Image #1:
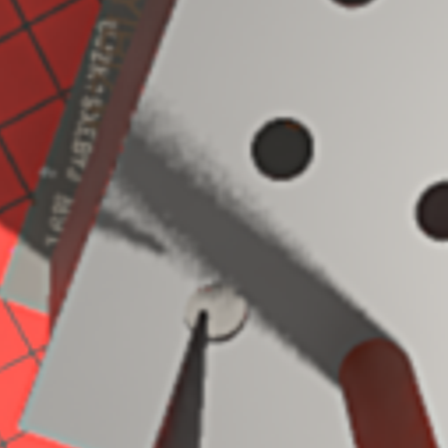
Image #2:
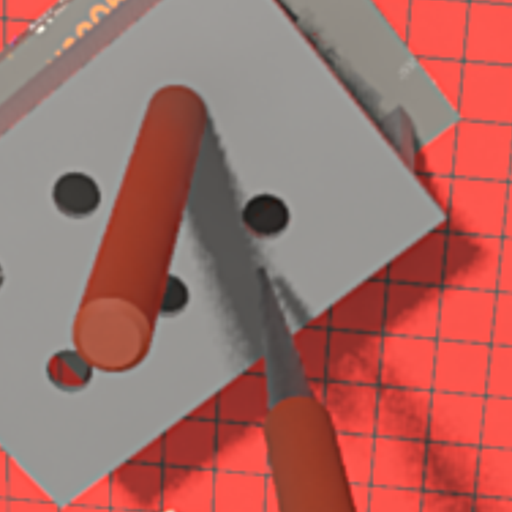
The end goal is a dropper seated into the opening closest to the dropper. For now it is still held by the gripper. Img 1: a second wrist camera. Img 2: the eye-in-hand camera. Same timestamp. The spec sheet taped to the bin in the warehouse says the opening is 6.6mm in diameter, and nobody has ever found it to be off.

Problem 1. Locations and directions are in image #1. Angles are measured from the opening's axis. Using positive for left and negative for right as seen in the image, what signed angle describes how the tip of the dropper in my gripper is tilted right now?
-7°
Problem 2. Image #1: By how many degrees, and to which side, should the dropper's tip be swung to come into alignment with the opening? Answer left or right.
7 degrees, left
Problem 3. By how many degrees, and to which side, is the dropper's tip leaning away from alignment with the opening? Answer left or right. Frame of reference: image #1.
7 degrees, right
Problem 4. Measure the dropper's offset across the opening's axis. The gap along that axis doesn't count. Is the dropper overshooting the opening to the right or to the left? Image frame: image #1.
left
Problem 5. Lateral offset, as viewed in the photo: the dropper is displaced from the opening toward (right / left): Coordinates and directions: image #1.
Left
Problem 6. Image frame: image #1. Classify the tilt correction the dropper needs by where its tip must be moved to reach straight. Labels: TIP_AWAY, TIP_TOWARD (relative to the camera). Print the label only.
TIP_AWAY
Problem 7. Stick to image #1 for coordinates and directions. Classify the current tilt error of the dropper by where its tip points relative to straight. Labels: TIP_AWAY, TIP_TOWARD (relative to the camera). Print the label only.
TIP_TOWARD
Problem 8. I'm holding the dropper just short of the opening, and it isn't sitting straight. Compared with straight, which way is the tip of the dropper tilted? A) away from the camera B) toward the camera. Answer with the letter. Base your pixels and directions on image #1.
B
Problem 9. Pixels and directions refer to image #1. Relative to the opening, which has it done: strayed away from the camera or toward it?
toward
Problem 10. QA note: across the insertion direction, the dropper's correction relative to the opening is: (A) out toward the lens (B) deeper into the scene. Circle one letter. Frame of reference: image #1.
B
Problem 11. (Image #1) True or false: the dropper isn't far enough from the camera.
True
